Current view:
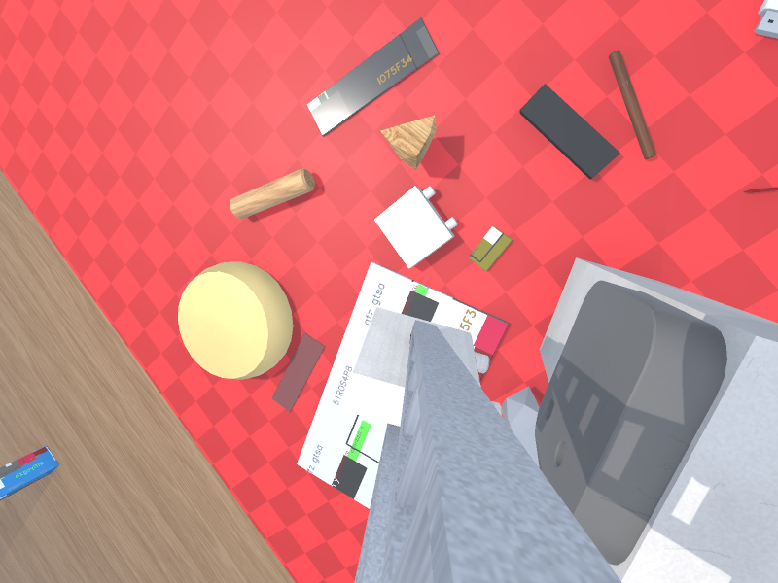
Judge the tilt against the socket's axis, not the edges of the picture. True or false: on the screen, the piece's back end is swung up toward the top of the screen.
False
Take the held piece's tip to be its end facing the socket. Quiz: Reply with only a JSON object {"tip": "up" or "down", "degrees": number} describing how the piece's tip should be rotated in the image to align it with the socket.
{"tip": "down", "degrees": 6}
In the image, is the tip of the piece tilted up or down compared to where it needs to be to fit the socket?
up
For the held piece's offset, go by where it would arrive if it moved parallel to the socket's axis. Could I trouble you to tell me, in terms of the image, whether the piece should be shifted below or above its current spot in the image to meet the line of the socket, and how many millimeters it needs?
Below, 5.2 mm
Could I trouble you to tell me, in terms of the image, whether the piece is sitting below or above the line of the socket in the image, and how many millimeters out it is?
Above, 5.2 mm
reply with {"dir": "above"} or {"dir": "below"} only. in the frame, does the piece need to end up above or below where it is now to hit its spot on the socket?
{"dir": "below"}
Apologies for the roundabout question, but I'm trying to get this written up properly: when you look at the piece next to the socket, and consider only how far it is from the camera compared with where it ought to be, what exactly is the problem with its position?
It's too close to the camera
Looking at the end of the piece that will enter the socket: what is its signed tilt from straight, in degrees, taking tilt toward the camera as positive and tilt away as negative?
-12°
